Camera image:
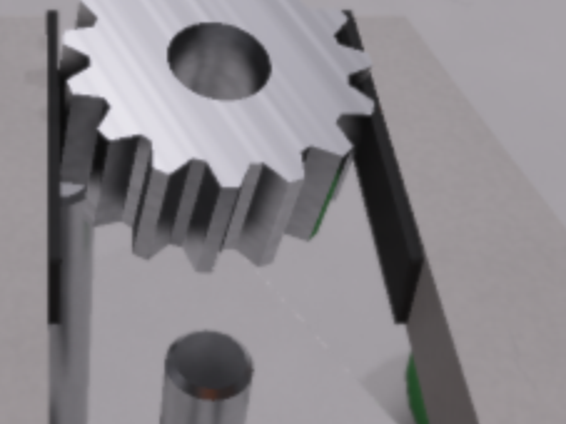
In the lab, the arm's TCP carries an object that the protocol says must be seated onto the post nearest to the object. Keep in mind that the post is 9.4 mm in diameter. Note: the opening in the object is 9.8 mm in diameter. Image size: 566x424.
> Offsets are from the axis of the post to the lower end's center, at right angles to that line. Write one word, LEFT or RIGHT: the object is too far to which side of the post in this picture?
LEFT
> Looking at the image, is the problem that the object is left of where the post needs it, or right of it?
It's left of it.
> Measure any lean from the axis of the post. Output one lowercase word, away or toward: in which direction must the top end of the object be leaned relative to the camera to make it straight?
away
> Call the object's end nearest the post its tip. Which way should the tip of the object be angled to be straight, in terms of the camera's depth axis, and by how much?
Toward the camera, 7.9°
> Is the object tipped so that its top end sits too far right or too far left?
right
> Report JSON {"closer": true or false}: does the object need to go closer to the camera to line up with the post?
{"closer": true}
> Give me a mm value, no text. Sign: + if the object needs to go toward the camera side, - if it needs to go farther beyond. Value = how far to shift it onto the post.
7.8
